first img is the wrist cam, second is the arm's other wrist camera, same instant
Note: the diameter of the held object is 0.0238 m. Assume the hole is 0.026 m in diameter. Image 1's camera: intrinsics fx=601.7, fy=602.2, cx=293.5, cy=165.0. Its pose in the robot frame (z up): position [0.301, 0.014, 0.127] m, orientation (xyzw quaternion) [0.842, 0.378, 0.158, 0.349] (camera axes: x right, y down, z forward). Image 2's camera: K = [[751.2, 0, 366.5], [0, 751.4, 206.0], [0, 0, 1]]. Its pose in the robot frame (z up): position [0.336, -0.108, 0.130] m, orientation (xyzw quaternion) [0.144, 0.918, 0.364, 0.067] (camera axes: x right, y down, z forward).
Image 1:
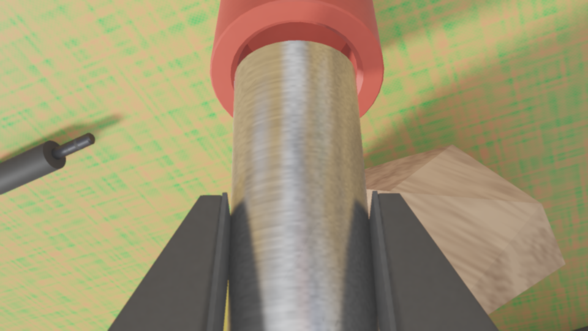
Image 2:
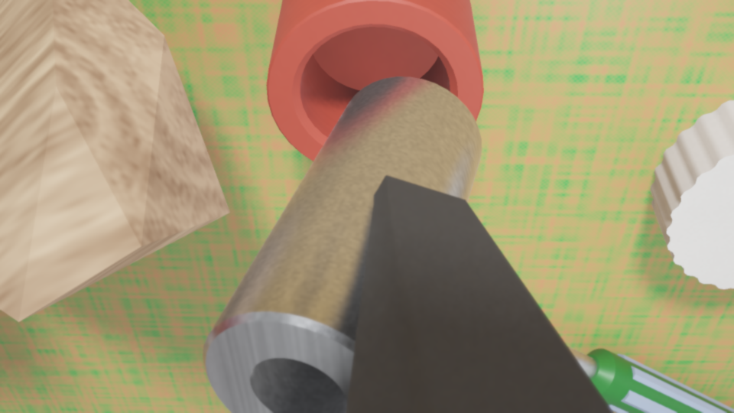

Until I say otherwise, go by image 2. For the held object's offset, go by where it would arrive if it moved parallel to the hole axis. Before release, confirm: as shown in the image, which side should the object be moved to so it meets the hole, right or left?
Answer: Left
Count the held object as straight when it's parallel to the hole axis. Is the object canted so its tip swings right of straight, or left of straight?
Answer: Right
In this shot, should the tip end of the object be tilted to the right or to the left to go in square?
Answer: It should be tilted to the left.
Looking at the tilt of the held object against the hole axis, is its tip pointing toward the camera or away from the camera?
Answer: away
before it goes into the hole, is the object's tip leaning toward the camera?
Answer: no
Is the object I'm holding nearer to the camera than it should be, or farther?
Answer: It's farther than it should be.
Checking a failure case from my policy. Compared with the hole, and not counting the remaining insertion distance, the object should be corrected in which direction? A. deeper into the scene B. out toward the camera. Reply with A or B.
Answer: B
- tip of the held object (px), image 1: x=295, y=80
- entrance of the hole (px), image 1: x=297, y=77
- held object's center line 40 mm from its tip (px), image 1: x=301, y=277
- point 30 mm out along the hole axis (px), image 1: x=297, y=179
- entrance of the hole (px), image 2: x=374, y=97
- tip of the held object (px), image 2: x=410, y=141
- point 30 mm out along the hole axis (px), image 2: x=372, y=219
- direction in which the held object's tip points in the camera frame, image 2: [0.28, -0.59, 0.76]
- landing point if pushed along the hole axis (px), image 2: x=408, y=108
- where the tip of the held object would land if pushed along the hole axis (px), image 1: x=295, y=53
